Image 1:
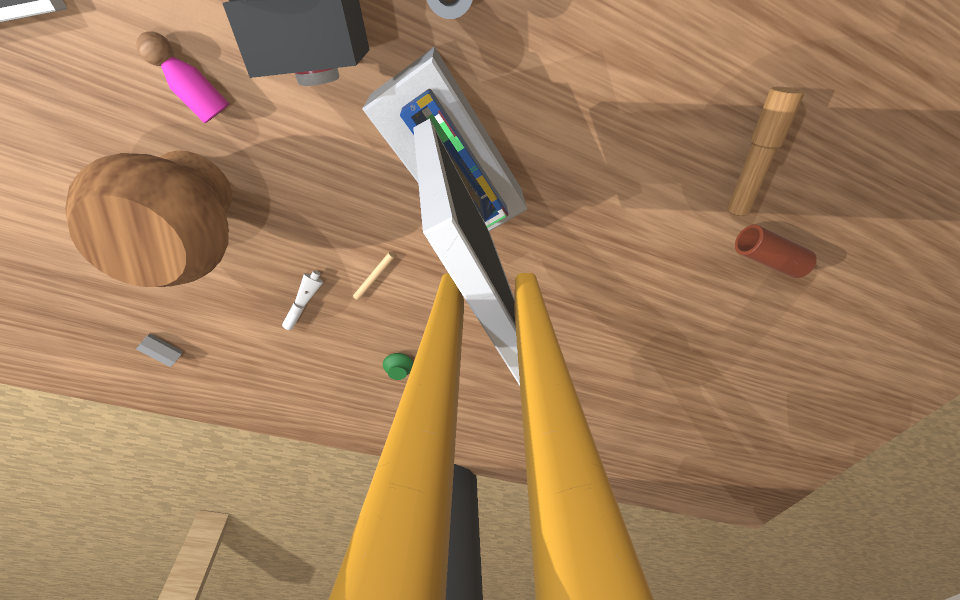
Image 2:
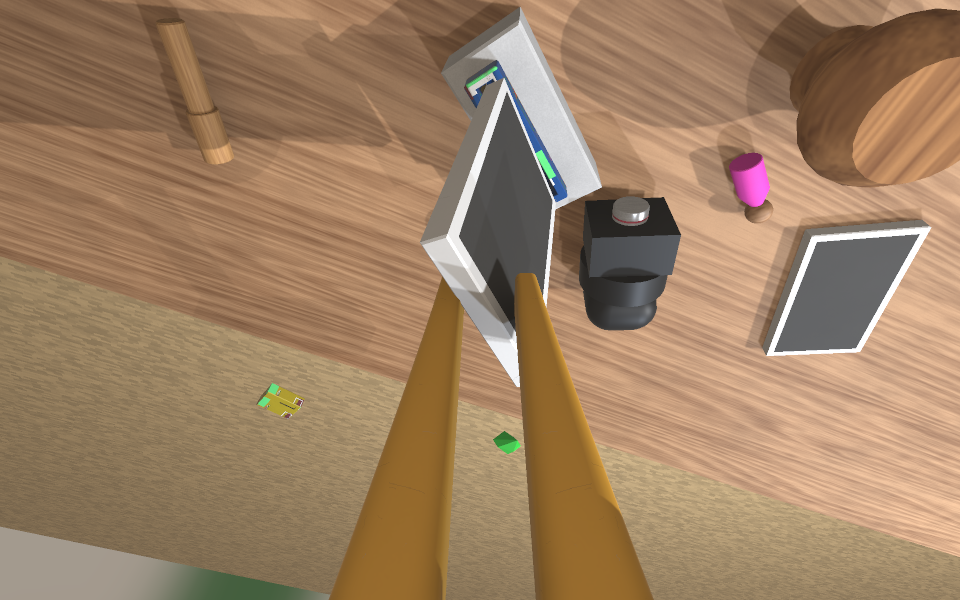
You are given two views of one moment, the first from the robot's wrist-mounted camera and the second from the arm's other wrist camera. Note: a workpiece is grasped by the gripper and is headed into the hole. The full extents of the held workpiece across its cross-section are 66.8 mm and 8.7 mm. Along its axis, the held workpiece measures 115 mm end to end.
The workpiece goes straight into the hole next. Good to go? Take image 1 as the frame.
Not yet. Tilt the workpiece's rear end 5° left and 3° away from the camera, pivoting on its tip. Twist it 7° counterclockwise, as seen from its rear end. Shift the workpiece 2.1 mm right and 3.6 mm toward the camera. Then push it straight in.
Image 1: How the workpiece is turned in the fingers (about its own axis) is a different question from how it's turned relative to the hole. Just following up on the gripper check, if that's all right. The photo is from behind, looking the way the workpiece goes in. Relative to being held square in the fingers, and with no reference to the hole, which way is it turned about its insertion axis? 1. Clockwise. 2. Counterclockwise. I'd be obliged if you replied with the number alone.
2
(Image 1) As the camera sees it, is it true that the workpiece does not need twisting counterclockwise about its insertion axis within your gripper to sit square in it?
Yes
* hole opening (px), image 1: (458, 168)
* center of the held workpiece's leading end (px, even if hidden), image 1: (454, 183)
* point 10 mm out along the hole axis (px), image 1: (458, 176)
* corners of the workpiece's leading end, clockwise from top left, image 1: (415, 127), (429, 120), (488, 232), (476, 238)
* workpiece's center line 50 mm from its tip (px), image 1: (466, 225)
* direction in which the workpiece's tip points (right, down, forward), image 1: [-0.14, -0.55, 0.82]
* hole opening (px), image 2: (519, 146)
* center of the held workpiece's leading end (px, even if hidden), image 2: (524, 148)
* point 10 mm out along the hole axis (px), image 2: (519, 154)
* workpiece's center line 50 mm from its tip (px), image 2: (511, 205)
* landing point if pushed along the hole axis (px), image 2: (524, 139)
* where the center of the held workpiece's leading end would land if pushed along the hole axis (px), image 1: (454, 175)
